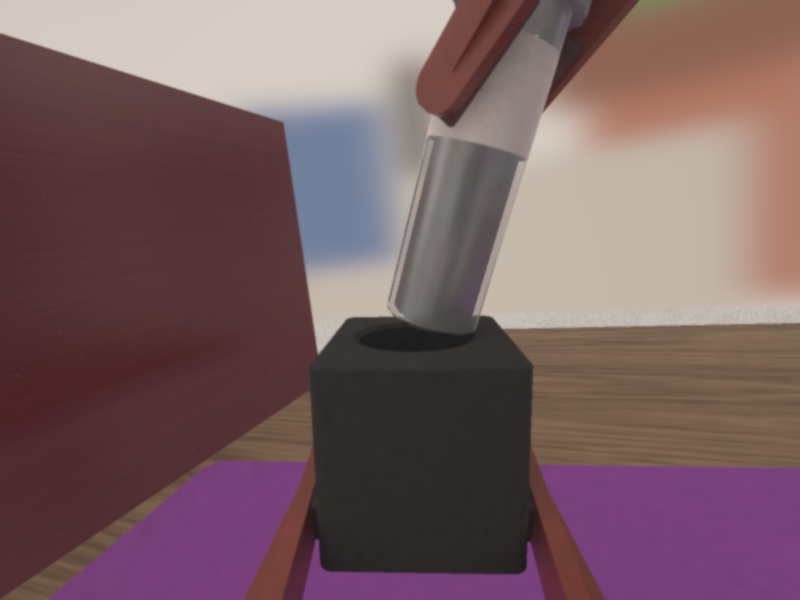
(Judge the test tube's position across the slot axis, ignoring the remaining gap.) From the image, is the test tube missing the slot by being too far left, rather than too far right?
No
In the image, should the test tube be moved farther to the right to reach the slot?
No
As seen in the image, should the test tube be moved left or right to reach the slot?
Left
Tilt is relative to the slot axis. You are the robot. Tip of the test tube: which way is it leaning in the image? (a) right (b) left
b
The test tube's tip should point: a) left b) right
b
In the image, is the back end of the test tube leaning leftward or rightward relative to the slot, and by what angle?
Rightward, 15°
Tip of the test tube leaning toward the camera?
No
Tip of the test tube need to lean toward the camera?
Yes
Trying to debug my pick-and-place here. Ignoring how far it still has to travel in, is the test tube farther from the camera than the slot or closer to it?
Farther
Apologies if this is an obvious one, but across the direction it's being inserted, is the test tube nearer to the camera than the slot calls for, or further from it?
further
